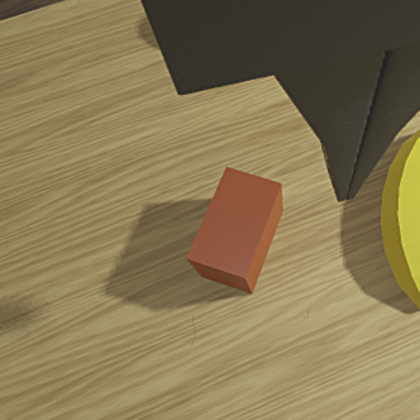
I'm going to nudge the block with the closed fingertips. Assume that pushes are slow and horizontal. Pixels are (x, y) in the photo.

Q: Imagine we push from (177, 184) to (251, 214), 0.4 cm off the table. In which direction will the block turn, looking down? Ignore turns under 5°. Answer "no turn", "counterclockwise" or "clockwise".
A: clockwise
